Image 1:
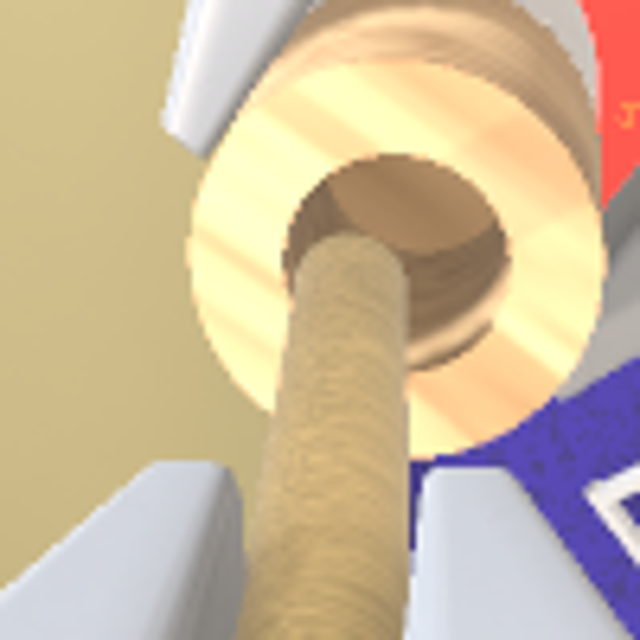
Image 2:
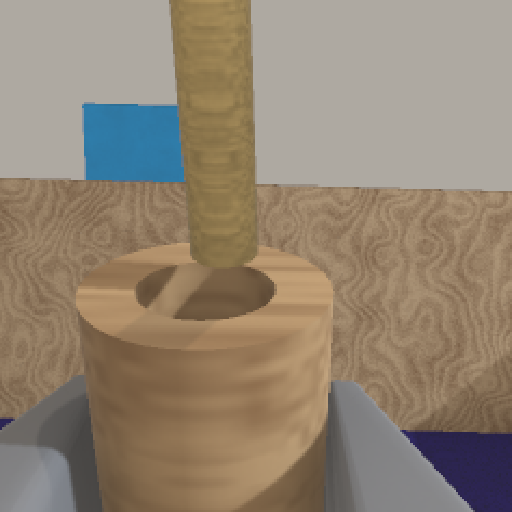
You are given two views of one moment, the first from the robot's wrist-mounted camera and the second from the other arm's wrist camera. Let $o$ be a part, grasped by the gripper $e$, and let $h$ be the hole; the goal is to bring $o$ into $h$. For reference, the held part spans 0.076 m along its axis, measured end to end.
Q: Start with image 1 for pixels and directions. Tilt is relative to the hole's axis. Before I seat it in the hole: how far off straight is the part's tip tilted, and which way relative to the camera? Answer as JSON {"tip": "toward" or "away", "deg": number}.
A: {"tip": "away", "deg": 4}
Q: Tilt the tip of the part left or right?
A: Right
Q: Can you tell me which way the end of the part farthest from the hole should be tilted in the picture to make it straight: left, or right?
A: Left
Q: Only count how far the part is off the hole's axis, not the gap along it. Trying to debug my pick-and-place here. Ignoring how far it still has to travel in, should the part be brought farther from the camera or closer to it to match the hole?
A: Closer
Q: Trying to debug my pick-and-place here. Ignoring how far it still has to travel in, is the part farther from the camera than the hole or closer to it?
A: Farther
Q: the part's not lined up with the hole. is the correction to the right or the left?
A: to the right
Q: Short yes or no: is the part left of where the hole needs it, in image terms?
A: Yes
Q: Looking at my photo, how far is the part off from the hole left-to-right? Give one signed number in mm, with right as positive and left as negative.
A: -2.7 mm
